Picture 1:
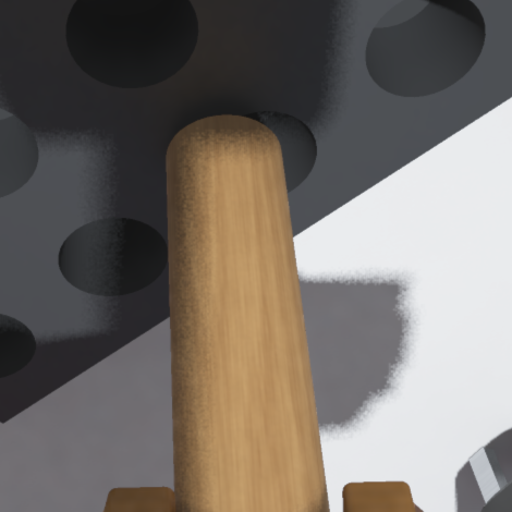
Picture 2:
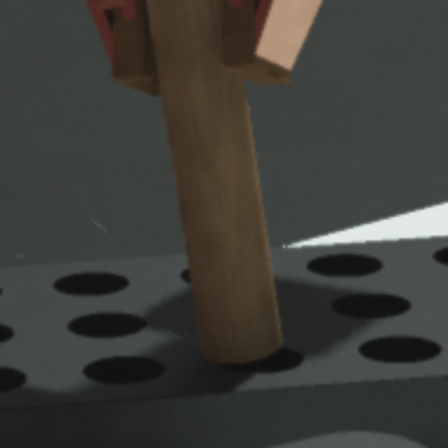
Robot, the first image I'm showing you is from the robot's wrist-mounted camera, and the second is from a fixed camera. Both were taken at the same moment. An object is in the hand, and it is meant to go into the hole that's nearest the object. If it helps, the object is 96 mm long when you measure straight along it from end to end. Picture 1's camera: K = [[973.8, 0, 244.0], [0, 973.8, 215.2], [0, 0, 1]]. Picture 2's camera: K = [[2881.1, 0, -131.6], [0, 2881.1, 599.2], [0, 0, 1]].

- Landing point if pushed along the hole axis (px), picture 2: (242, 352)
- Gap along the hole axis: 0.15 cm
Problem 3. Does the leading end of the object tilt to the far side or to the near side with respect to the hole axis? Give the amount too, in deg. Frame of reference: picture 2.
Far side, 3.3°
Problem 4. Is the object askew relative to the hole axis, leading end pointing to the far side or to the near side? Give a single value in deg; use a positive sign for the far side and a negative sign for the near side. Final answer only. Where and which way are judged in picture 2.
+3.3
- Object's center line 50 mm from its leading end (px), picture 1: (246, 442)
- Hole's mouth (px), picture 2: (262, 359)
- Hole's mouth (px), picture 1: (260, 158)
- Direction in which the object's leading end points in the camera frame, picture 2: [0.20, 0.88, 0.44]
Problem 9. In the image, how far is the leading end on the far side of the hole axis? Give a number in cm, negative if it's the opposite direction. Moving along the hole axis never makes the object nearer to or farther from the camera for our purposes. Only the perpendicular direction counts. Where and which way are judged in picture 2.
+0.47
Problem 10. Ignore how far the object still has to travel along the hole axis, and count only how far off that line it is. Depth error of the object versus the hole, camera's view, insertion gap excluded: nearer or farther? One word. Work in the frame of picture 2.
farther
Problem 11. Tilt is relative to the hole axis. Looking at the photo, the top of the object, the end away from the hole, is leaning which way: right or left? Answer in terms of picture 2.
left
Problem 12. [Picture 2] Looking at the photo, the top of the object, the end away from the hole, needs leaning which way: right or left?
right
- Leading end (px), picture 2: (242, 346)
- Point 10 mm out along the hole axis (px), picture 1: (271, 198)
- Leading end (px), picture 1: (224, 157)
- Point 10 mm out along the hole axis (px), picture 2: (261, 317)
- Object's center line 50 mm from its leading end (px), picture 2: (210, 139)
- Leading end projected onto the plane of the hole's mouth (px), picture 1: (222, 151)
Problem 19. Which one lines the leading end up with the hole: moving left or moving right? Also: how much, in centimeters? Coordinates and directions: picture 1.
Right, 0.56 cm
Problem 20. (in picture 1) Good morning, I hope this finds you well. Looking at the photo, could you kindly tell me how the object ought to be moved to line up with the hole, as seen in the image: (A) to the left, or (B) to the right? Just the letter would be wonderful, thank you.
B
